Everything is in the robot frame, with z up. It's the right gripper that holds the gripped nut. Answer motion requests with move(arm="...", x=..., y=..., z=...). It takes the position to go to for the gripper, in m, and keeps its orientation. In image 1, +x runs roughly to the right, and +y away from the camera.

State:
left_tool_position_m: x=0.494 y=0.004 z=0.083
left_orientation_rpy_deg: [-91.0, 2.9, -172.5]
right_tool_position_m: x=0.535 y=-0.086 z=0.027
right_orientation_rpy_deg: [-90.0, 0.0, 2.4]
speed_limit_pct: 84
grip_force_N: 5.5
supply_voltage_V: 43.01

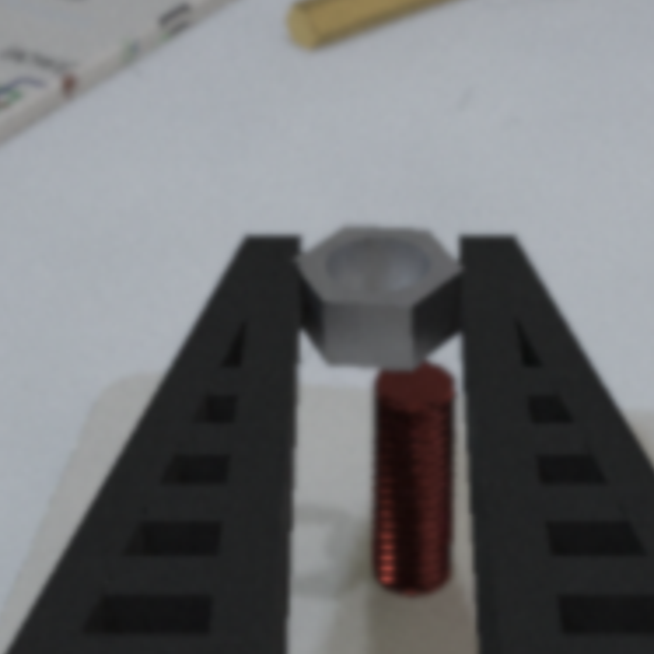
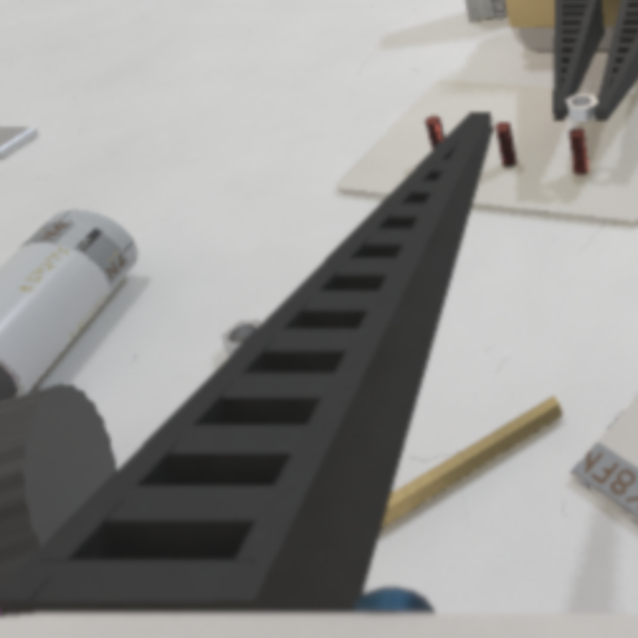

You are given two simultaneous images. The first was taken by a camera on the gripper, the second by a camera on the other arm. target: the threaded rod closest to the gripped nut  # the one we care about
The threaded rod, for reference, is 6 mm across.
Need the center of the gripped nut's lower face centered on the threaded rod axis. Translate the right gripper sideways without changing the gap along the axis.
move(arm="right", x=0.537, y=-0.084, z=0.027)
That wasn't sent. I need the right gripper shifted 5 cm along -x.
move(arm="right", x=0.485, y=-0.086, z=0.027)
